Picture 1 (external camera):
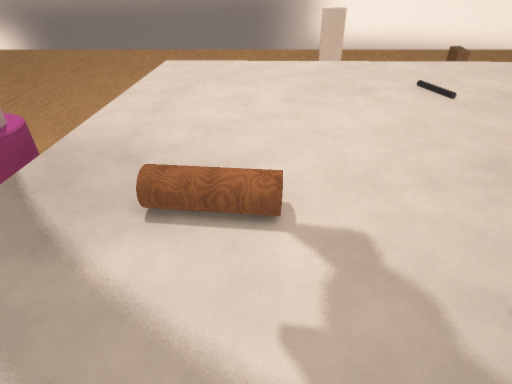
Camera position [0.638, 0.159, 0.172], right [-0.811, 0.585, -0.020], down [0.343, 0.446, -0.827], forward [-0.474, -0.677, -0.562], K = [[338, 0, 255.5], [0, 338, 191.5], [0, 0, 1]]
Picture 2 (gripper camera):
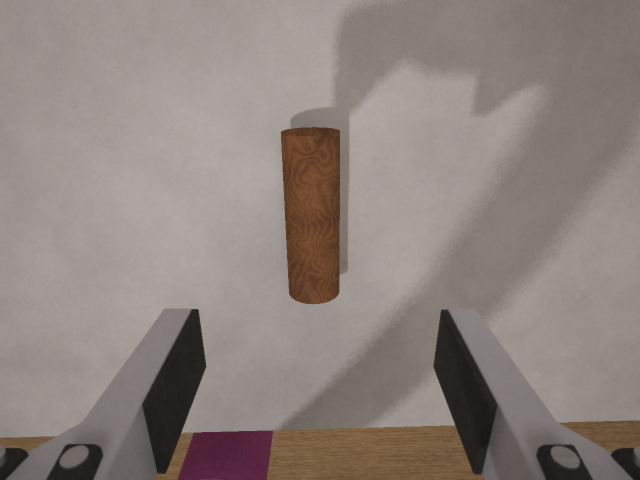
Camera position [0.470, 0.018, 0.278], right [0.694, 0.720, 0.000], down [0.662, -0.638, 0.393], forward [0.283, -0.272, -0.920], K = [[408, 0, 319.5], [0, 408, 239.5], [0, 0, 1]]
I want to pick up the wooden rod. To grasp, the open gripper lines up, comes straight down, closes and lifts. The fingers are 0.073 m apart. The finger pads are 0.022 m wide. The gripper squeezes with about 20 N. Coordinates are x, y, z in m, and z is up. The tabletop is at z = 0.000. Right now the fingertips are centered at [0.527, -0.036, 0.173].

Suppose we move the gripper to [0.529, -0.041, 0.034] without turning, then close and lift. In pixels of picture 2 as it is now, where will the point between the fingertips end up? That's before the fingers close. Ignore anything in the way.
[316, 210]

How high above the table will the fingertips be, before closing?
0.034 m

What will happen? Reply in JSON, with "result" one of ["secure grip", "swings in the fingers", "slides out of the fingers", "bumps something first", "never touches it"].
{"result": "slides out of the fingers"}

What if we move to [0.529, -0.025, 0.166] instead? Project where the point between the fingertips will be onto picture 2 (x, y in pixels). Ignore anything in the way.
[349, 308]

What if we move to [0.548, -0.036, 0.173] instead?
[365, 377]
